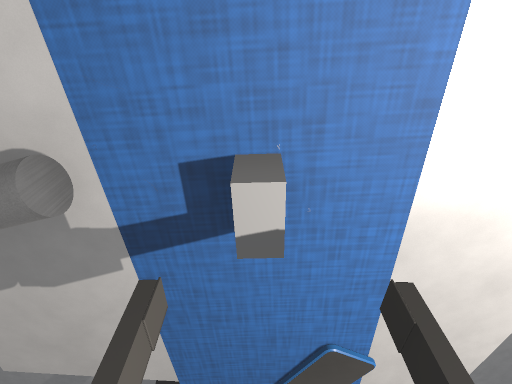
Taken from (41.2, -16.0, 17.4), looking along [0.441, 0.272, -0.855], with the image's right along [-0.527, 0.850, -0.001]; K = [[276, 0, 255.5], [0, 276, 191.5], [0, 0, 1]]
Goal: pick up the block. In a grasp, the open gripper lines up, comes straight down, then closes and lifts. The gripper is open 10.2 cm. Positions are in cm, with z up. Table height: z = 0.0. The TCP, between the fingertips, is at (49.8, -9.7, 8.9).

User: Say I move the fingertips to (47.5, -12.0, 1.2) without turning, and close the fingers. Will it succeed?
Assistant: Yes

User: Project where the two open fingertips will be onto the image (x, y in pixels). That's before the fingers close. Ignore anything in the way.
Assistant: (178, 160) and (336, 162)

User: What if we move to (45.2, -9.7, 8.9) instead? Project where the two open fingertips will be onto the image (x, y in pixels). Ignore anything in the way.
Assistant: (209, 225) and (470, 228)

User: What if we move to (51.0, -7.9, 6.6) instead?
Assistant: (197, 282) and (375, 284)
